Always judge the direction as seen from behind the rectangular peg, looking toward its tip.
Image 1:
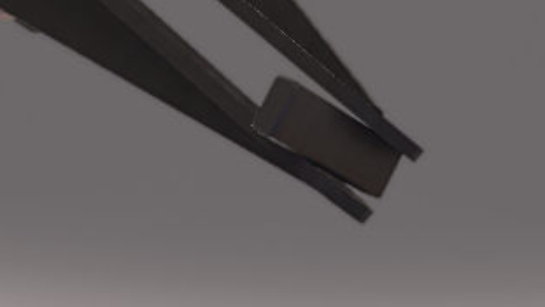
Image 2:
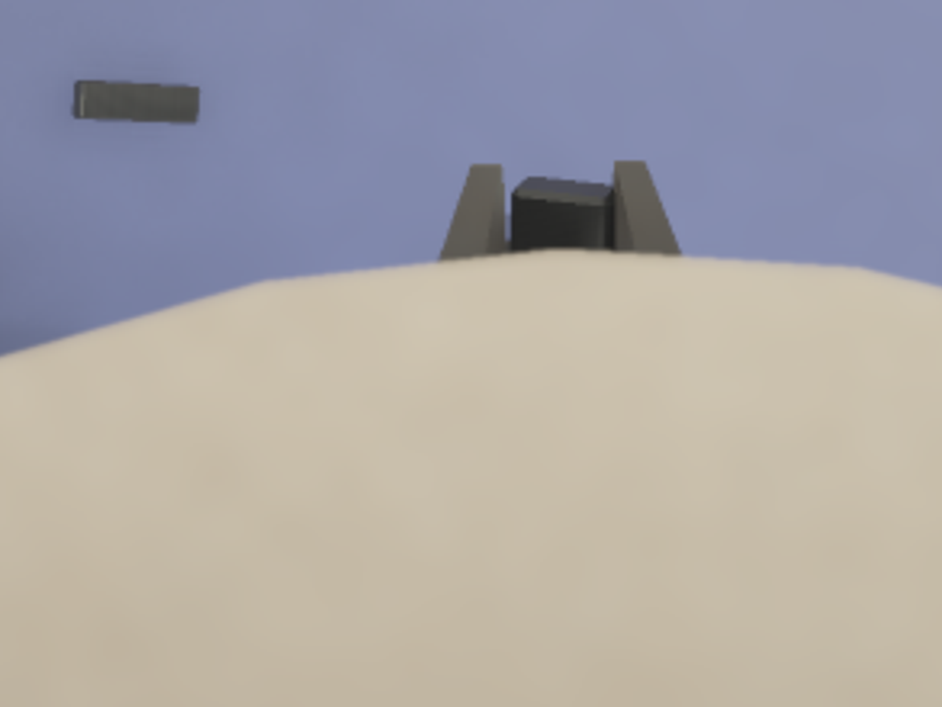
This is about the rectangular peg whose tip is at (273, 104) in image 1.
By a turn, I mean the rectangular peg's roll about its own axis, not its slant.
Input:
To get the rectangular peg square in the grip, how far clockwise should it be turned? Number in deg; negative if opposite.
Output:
-13

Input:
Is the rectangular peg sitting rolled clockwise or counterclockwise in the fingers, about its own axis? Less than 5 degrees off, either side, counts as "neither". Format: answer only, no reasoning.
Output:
Clockwise
